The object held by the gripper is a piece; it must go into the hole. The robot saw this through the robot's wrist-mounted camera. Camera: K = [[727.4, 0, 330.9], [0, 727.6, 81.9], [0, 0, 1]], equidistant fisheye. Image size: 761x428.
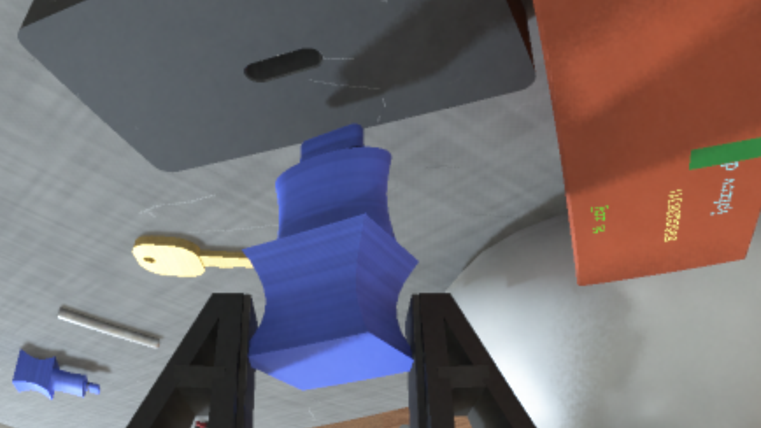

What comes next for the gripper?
Tilt the piece's back end 4° to the left, pivoting on its tip. Twist it 5° clockwise, as seen from its back end. Move the piece 9 mm to the left and 12 mm nearer to the camera. Then slide it straight in.

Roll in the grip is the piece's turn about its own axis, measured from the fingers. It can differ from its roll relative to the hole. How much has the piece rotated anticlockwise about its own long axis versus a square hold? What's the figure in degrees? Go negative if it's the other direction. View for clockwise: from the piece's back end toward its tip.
31

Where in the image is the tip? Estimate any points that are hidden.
(331, 136)

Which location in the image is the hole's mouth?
(283, 65)

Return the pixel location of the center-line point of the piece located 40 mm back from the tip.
(331, 359)

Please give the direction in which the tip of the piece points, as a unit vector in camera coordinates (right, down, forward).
[0.00, -0.76, 0.65]

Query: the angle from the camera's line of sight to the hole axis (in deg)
49°

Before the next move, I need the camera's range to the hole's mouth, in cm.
11.9 cm

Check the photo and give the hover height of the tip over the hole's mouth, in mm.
5 mm

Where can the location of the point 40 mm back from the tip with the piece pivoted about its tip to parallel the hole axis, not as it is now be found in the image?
(313, 360)

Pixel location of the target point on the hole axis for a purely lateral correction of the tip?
(279, 87)

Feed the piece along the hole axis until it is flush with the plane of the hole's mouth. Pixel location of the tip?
(333, 115)
